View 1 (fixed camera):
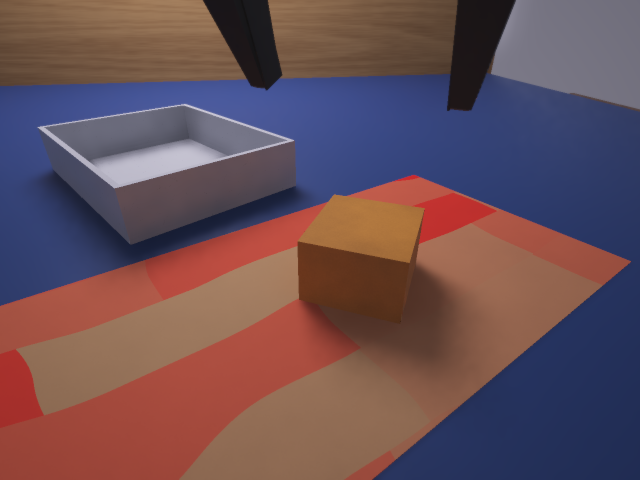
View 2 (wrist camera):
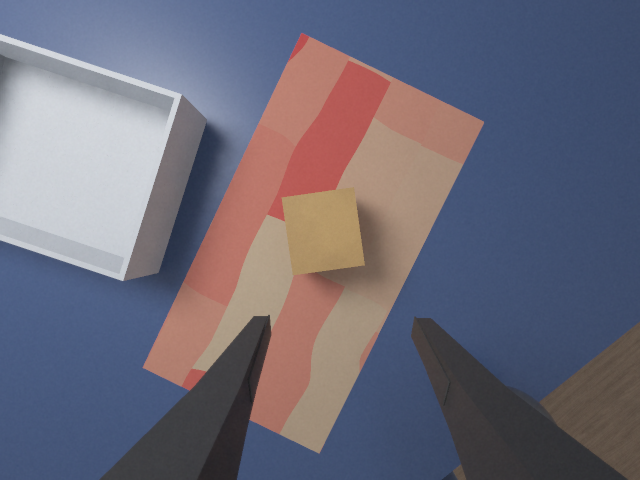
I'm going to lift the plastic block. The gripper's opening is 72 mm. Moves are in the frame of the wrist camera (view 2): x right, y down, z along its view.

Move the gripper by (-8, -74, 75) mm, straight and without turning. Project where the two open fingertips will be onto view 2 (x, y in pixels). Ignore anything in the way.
(279, 202) and (368, 202)

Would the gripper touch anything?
No

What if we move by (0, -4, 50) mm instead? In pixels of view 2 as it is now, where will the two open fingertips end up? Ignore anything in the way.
(284, 295) and (386, 296)

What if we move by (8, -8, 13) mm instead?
(290, 303) and (418, 304)

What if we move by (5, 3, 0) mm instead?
(280, 331) and (422, 333)
